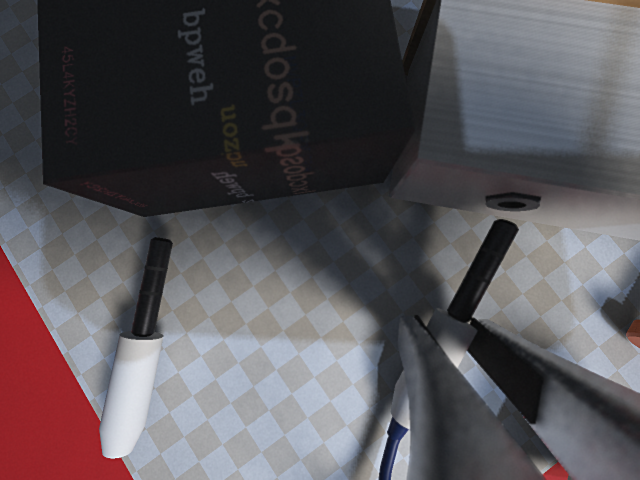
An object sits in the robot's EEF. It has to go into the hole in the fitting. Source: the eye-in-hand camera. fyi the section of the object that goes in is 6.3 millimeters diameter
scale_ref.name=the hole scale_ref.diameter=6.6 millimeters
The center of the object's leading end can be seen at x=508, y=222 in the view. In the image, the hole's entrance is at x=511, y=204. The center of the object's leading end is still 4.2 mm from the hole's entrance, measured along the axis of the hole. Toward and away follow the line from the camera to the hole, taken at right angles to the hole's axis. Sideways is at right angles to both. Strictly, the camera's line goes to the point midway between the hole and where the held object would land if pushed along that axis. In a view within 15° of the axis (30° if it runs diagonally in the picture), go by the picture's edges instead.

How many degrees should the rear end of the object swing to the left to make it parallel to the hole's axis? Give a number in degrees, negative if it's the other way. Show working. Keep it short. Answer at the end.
Tip at x=508, y=222
50 mm back along its center line: x=423, y=380
If it were straight, that would be at x=486, y=413
The difference has a component of 68.1 px to the left
At about 4.21 px/mm, that's 68.1 / 4.21 = 16.2 mm
Its rear end leans asin(16.2 / 50) = 19° that way, so its tip points to the right
Answer: -19
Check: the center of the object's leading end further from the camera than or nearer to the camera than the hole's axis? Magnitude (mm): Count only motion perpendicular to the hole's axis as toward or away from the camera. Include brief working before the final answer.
Tip at x=508, y=222, hole at x=511, y=204
Gap along the axis ≈ 4.2 mm
Pushed straight in, it lands at x=509, y=207
Its miss has a component of 2.7 px further from the camera
Scale that way ≈ 1.06 px/mm
Offset = 2.7 / 1.06 = 2.5 mm
Answer: Further, 2.5 mm
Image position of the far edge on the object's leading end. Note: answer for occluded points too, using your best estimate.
x=507, y=224
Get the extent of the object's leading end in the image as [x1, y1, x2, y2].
[499, 218, 516, 225]
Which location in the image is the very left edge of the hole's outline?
x=497, y=204
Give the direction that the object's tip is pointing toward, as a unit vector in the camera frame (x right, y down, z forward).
[0.43, -0.90, -0.08]
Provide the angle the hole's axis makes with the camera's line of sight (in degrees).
73 degrees
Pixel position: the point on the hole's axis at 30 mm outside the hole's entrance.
x=498, y=318
